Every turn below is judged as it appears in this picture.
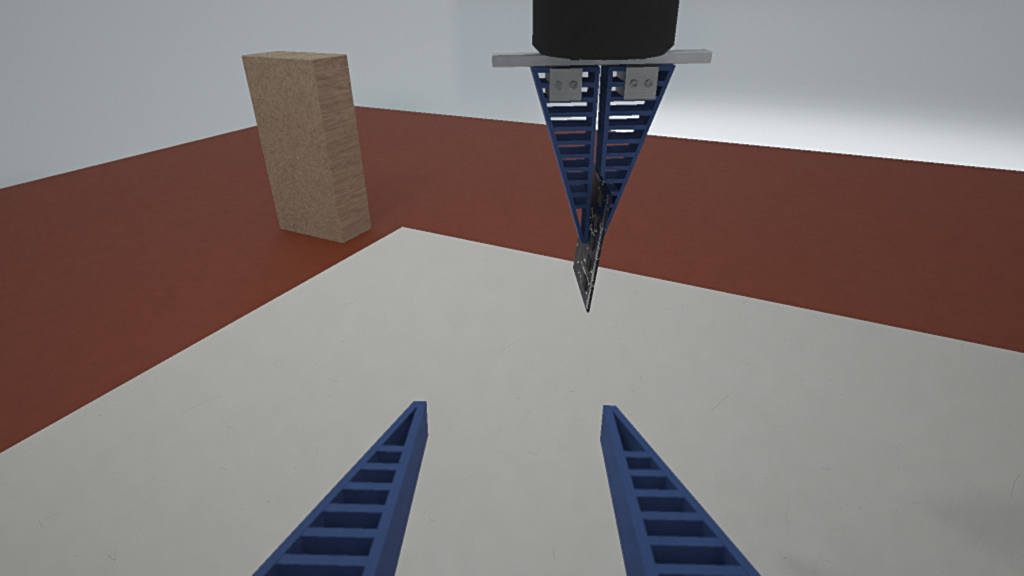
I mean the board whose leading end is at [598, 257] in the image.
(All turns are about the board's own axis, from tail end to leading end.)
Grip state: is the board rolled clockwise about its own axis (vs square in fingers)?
Yes
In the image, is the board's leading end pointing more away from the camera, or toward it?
Toward
